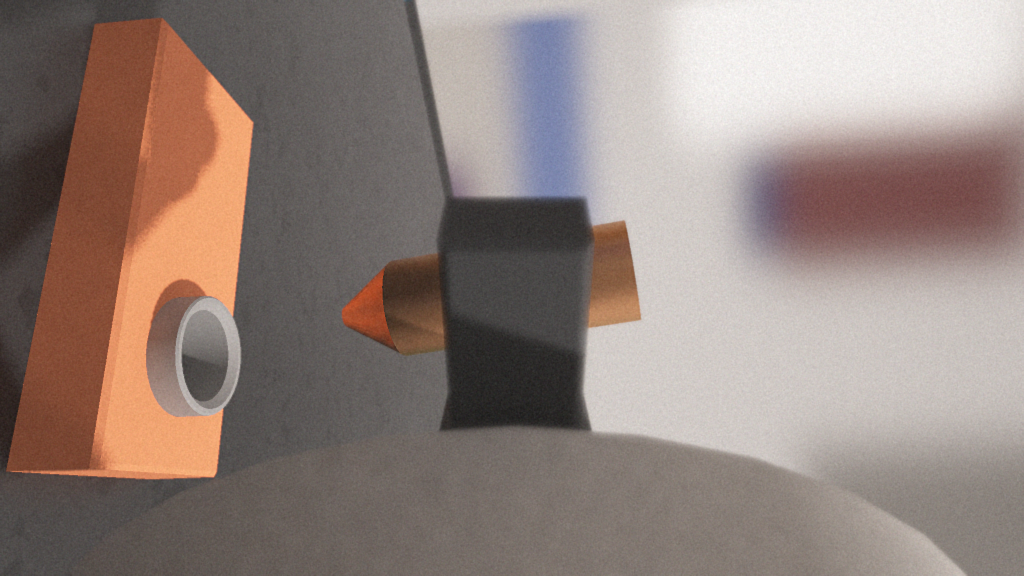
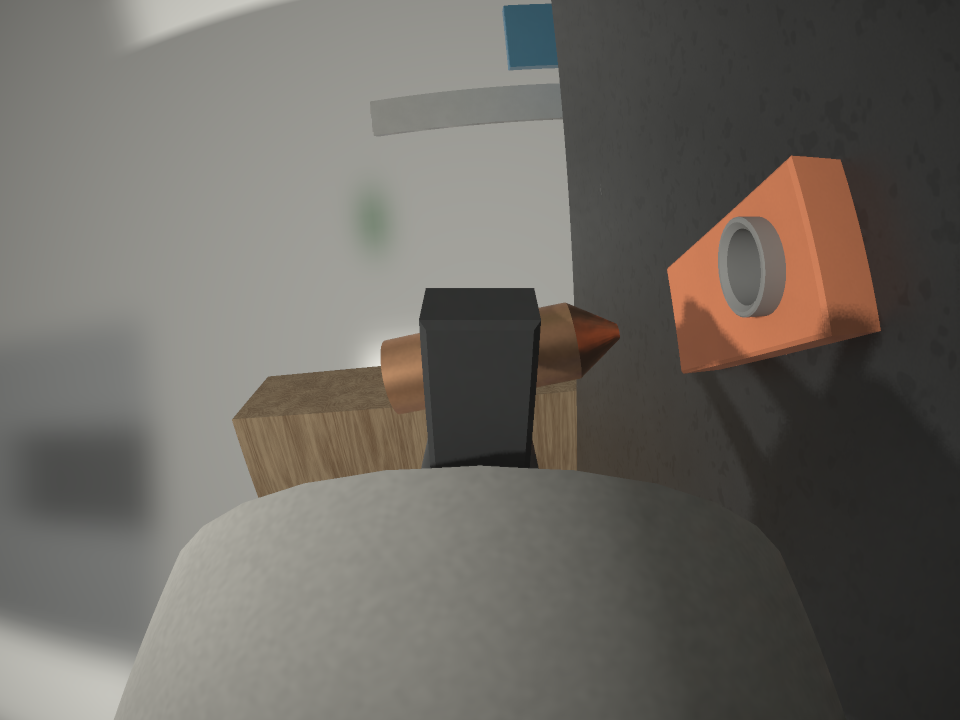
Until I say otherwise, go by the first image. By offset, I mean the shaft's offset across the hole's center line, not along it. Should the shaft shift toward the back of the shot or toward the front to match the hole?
Toward the back
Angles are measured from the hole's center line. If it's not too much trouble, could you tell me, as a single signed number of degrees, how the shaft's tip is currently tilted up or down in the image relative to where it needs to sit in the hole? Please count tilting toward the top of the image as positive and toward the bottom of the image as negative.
-6°
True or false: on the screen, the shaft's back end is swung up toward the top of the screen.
True
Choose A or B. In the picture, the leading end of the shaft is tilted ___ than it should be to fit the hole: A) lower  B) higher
A
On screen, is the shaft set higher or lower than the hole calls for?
higher
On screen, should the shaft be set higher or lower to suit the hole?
lower
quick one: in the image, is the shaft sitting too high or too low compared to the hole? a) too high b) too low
a
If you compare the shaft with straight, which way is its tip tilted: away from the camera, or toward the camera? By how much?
Away from the camera, 5 degrees
